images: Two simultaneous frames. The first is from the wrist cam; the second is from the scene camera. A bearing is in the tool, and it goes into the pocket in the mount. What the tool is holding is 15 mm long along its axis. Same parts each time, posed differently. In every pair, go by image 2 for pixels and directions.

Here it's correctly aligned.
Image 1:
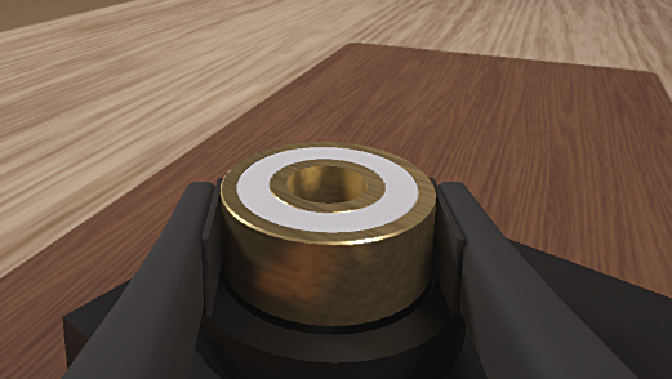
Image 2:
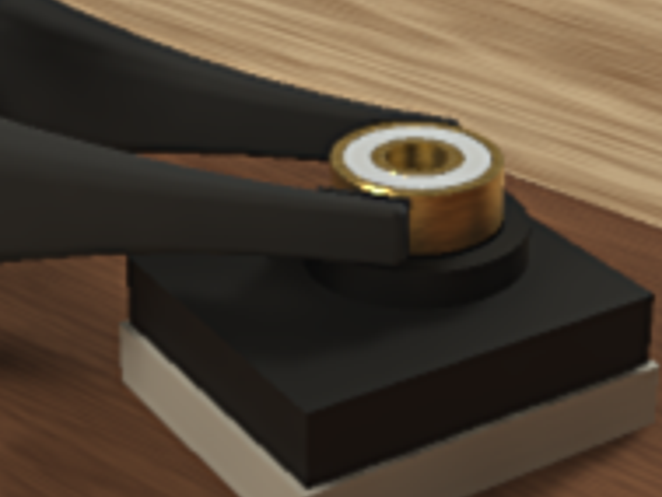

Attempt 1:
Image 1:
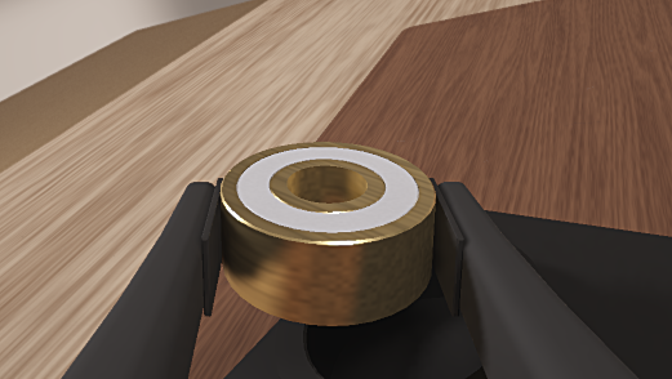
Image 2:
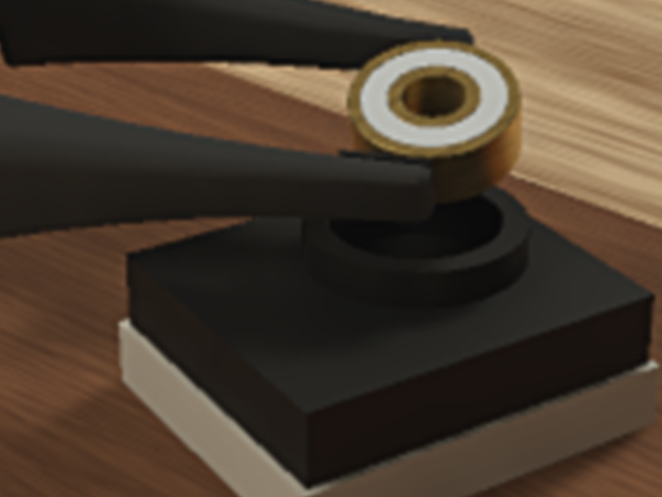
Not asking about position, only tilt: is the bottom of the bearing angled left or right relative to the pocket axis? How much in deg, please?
4° right
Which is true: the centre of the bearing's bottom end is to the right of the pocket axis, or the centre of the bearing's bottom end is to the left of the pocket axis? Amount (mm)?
4.4 mm right
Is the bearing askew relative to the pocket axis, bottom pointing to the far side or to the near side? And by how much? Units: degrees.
19° to the far side
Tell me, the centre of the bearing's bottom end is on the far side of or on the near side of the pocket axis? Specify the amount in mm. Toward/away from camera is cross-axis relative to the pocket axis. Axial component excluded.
10.1 mm to the far side
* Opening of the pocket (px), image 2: x=416, y=218
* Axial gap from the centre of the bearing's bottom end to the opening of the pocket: 14.6 mm

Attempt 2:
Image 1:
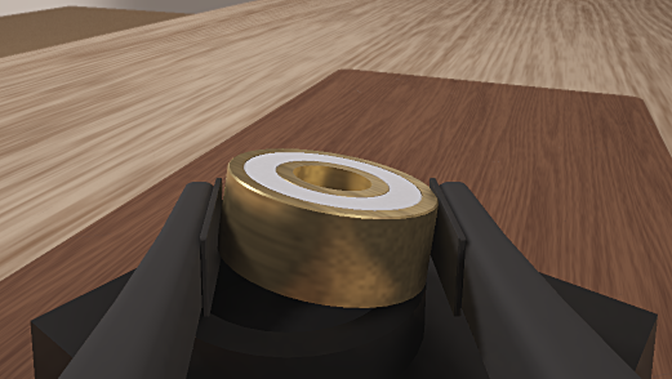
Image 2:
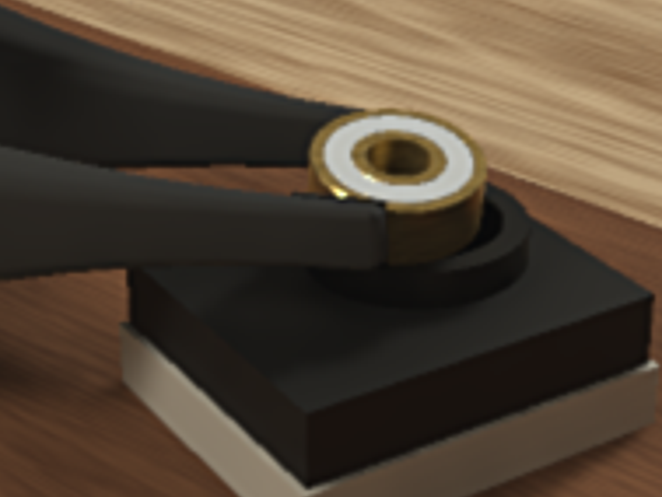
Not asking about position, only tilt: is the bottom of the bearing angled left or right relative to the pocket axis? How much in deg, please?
4° left
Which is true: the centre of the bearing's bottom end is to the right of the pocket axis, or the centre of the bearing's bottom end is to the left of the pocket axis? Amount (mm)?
5.3 mm left
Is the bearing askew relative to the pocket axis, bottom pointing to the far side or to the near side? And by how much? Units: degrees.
10° to the far side
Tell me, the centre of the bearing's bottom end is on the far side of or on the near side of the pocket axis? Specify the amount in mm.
4.8 mm to the near side
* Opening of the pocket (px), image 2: x=416, y=218
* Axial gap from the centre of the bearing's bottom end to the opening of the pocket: 4.4 mm

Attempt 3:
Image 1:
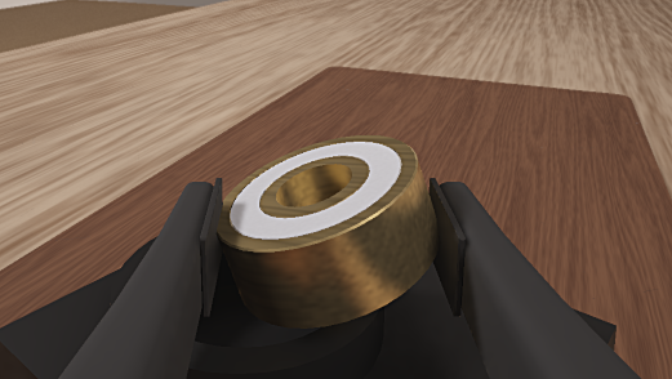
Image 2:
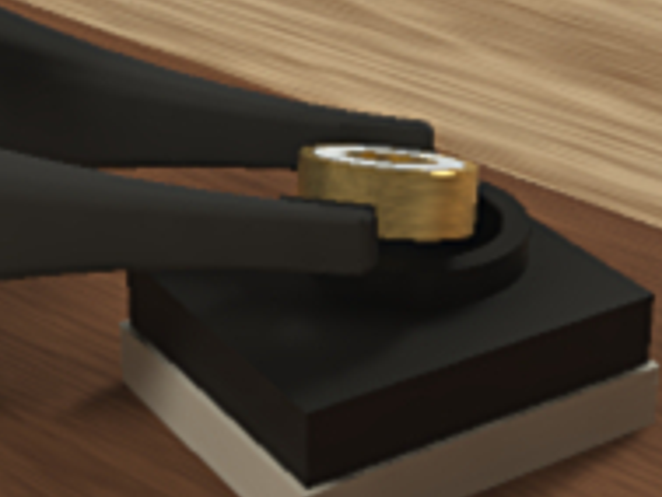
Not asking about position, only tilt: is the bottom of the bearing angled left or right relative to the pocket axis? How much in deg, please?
4° left
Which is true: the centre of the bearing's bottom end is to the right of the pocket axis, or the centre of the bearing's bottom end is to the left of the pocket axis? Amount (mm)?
7.3 mm left
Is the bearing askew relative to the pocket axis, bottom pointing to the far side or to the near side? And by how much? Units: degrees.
18° to the near side
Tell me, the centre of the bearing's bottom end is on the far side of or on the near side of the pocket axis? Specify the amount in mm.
15.8 mm to the near side
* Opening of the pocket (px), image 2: x=416, y=218
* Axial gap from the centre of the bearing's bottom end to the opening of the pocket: 6.5 mm
